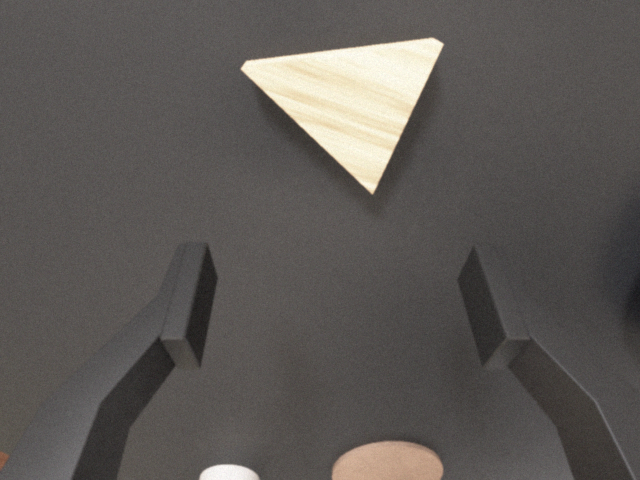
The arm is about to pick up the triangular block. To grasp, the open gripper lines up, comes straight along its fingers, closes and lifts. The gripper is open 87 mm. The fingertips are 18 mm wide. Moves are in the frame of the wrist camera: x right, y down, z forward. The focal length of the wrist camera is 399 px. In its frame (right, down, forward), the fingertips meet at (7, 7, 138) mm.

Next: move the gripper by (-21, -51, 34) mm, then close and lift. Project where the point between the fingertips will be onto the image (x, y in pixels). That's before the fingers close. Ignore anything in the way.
(286, 138)

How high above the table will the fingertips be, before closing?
9 mm

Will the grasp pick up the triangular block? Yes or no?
No

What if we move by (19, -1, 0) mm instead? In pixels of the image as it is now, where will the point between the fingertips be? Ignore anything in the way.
(394, 257)
